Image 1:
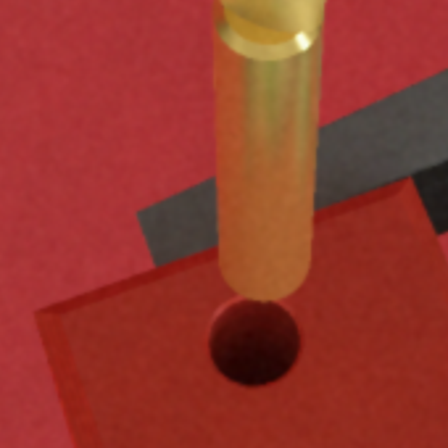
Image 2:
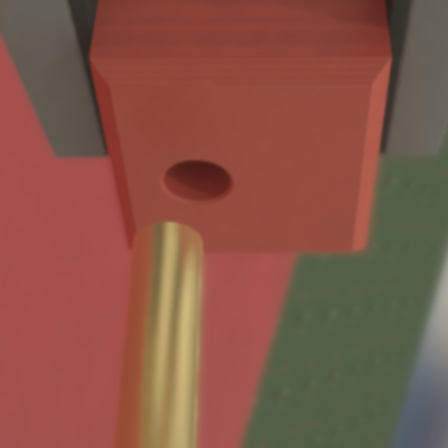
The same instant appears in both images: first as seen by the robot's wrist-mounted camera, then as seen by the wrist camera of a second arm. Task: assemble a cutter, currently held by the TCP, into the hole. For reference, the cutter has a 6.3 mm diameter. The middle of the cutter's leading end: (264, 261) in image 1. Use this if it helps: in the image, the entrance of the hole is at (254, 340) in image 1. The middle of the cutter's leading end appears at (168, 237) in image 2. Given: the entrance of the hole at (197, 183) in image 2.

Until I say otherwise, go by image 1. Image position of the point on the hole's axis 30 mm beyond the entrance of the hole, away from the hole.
(238, 156)
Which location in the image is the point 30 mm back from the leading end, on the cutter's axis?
(267, 55)
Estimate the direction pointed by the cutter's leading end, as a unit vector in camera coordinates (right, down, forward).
[-0.04, 0.55, 0.83]
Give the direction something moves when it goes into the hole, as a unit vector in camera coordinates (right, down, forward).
[0.00, 0.55, 0.84]
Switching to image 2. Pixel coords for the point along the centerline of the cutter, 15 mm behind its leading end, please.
(158, 387)
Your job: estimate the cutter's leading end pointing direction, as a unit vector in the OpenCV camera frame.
[-0.01, -0.74, 0.67]
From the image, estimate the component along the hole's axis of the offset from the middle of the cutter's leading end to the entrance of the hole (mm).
7.7 mm
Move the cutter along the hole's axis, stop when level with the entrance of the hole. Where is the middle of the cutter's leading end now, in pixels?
(173, 171)
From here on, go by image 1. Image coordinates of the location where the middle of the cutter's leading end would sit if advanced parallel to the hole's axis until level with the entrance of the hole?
(267, 304)
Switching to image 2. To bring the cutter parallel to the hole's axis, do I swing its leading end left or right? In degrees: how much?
0 degrees
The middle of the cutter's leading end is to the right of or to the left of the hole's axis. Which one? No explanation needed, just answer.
Left
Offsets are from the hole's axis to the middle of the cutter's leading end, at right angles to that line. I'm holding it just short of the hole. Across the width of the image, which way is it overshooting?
To the left.
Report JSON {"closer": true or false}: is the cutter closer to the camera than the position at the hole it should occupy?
{"closer": true}
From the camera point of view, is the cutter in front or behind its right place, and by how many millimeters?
In front, 1.6 mm
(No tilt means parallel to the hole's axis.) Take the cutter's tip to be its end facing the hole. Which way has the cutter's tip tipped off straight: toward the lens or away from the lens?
Away from the lens, by 2°.
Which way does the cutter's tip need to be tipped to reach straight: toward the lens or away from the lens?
Toward the lens, by 2°.
